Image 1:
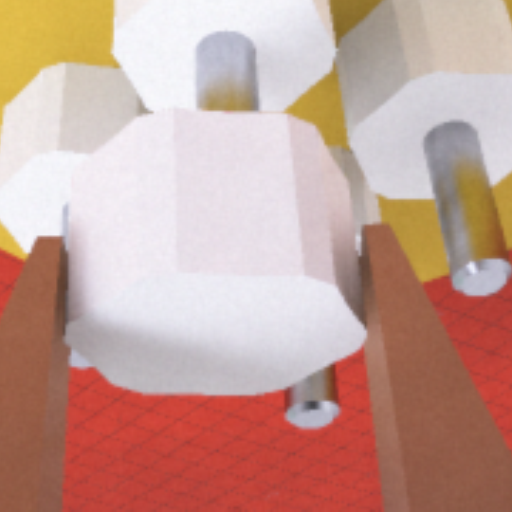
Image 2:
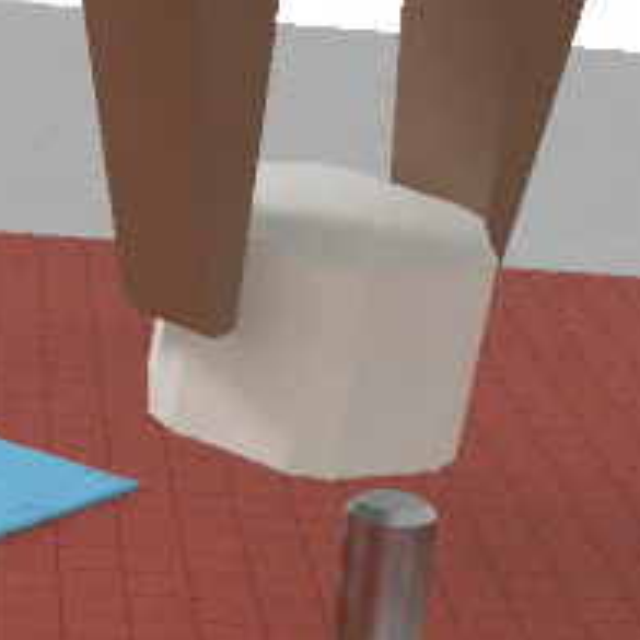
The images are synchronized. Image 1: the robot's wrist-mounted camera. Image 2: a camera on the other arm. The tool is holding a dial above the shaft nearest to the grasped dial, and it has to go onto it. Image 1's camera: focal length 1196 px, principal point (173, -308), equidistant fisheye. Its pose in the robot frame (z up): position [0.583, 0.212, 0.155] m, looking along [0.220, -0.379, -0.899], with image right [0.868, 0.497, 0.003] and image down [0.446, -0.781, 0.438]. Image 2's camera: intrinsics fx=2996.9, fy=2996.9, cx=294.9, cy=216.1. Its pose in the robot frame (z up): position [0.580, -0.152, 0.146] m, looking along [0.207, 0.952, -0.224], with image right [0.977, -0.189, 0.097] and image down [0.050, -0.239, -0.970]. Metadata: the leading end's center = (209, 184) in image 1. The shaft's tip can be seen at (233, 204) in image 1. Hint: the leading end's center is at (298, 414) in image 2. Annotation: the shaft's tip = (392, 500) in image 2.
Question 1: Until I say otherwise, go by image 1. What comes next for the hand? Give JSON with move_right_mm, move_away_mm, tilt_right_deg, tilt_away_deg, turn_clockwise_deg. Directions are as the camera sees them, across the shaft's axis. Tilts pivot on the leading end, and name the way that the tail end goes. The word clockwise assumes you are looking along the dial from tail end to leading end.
{"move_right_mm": 2.7, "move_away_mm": 11.0, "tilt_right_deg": -1, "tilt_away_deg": -7, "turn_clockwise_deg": 0}
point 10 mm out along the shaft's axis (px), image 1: (236, 266)
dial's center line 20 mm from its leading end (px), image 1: (217, 335)
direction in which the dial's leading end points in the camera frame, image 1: [-0.02, -0.54, 0.84]
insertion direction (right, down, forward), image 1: [0.00, -0.44, 0.90]
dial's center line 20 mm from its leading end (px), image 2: (337, 220)
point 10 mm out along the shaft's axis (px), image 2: (403, 400)
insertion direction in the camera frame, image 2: [-0.10, 0.97, 0.22]
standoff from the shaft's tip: 5.8 mm
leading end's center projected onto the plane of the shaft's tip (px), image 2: (292, 471)
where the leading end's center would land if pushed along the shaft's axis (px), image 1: (208, 148)
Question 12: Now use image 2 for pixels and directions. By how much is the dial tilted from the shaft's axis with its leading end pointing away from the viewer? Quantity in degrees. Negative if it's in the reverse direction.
+4
